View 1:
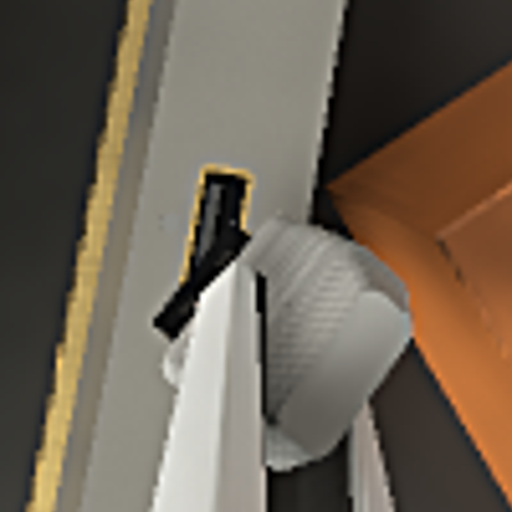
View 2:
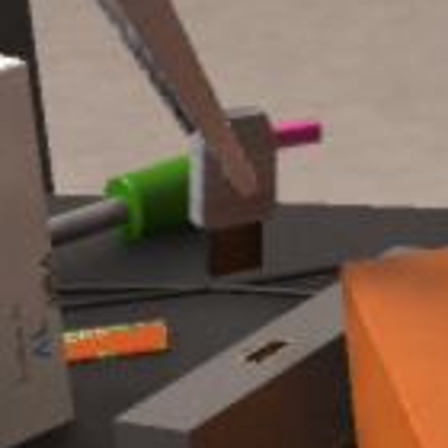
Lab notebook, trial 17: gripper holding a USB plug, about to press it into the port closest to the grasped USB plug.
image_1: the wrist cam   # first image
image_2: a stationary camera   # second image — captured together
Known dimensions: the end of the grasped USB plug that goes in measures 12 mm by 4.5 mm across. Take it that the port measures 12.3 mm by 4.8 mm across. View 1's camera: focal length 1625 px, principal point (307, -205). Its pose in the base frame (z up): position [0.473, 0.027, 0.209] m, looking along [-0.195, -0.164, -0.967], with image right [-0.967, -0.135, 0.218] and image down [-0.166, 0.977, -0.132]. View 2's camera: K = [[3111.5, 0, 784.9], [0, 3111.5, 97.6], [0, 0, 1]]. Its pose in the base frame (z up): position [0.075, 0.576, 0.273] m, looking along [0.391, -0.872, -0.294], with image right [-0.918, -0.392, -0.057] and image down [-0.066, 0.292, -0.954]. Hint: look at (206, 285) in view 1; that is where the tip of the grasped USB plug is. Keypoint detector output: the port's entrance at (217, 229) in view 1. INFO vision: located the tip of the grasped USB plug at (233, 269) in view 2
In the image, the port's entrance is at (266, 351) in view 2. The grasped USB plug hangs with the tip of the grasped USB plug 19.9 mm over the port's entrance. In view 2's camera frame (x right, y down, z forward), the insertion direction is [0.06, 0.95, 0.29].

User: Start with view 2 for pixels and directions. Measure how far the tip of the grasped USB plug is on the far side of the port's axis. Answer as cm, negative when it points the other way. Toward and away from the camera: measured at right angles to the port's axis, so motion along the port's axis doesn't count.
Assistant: -0.05
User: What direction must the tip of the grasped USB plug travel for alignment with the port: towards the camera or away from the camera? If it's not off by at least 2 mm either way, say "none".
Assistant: none
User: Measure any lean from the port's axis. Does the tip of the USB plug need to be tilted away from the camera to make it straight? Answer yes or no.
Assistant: no
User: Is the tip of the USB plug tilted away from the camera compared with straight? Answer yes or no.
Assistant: yes
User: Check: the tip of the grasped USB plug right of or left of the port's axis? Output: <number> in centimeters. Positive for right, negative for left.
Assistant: -0.51
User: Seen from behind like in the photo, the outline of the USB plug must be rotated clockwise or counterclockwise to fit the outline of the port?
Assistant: counterclockwise
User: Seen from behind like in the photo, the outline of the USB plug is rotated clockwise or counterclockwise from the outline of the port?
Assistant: clockwise
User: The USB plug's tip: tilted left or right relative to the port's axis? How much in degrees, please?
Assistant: 6° left
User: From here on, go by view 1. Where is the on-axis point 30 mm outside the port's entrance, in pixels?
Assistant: (270, 271)
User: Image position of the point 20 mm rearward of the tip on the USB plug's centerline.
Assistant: (275, 328)
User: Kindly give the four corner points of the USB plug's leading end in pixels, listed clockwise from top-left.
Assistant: (228, 221), (261, 249), (184, 351), (150, 323)
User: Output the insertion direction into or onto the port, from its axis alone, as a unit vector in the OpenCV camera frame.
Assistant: [-0.22, 0.13, 0.97]
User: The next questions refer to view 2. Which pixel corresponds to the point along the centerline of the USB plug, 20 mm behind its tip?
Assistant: (233, 183)
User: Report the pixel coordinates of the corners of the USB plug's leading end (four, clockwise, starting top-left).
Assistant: (202, 270), (253, 260), (263, 268), (211, 278)
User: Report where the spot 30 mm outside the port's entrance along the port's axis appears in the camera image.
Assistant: (251, 221)
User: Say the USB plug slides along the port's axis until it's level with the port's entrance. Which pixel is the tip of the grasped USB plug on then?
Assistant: (242, 355)
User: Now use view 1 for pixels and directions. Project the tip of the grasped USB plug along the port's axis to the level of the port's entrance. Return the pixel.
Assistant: (177, 256)
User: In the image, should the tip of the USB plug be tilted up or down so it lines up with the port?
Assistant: down
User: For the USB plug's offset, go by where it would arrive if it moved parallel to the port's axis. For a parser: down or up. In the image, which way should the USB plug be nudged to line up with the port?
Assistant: up
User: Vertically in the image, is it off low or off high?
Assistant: Low
